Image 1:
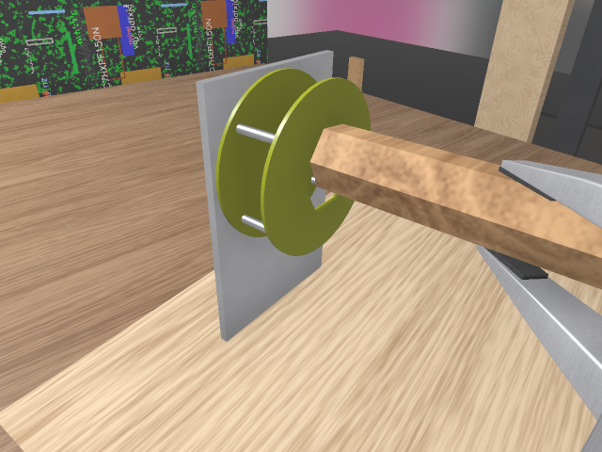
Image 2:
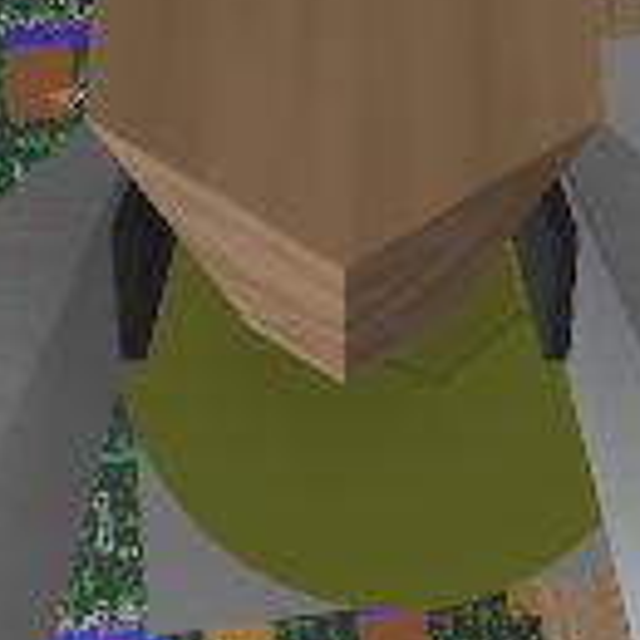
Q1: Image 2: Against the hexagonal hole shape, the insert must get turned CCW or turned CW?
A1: CCW

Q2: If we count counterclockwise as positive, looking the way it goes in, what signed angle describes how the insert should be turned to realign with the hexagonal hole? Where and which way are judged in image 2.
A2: 7°

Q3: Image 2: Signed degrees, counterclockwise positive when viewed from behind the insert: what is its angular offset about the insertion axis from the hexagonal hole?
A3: -7

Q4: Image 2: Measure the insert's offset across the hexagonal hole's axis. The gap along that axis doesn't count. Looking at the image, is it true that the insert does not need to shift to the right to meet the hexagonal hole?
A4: No
